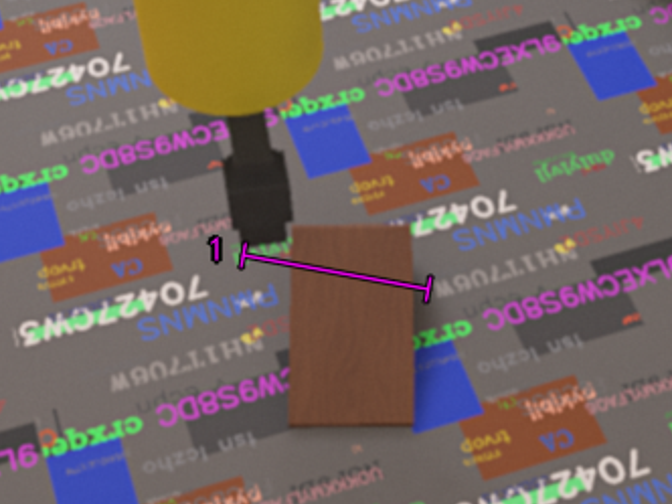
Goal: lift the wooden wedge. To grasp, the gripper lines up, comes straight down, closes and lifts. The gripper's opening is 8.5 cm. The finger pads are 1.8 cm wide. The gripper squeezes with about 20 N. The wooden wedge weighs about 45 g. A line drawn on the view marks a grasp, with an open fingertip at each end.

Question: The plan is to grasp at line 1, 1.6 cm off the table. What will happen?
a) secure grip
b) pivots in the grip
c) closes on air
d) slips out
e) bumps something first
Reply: a
